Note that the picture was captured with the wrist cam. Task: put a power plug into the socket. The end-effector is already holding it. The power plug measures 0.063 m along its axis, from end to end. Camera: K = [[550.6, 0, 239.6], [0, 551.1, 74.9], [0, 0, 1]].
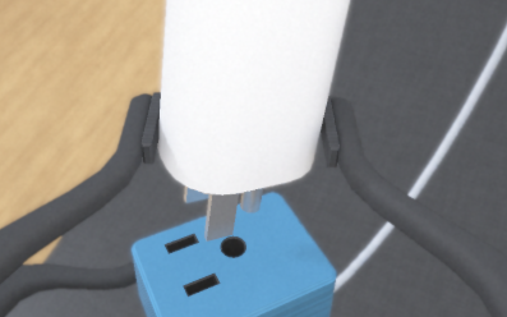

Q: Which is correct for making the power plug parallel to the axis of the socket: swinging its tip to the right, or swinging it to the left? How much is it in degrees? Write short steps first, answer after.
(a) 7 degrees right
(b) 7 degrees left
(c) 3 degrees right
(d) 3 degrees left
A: Tip at [227, 212]
50 mm back along its center line: [256, 14]
If it were straight, that would be at [225, 25]
The difference has a component of 32.2 px to the right
At about 5.35 px/mm, that's 32.2 / 5.35 = 6.0 mm
Its rear end leans asin(6.0 / 50) = 7° that way, so its tip points to the left
=> a
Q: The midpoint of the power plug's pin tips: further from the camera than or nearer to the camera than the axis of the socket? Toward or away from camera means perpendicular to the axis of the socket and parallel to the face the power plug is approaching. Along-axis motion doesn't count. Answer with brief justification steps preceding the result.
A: Tip at [227, 212], socket at [211, 255]
Gap along the axis ≈ 11.2 mm
Pushed straight in, it lands at [227, 244]
Its miss has a component of 10.7 px further from the camera
Scale that way ≈ 3.41 px/mm
Offset = 10.7 / 3.41 = 3.1 mm
=> Further
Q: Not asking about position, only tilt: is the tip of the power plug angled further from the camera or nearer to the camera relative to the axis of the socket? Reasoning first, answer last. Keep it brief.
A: Tip at [227, 212]
50 mm back along its center line: [256, 14]
If it were straight, that would be at [225, 25]
The difference has a component of 13.9 px further from the camera
At about 2.61 px/mm, that's 13.9 / 2.61 = 5.3 mm
Its rear end leans asin(5.3 / 50) = 6° that way, so its tip points nearer to the camera
=> Nearer
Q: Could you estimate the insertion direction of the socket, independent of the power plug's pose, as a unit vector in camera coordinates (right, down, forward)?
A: [-0.01, 0.82, 0.57]
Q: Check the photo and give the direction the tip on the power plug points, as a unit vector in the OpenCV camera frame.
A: [-0.12, 0.88, 0.47]
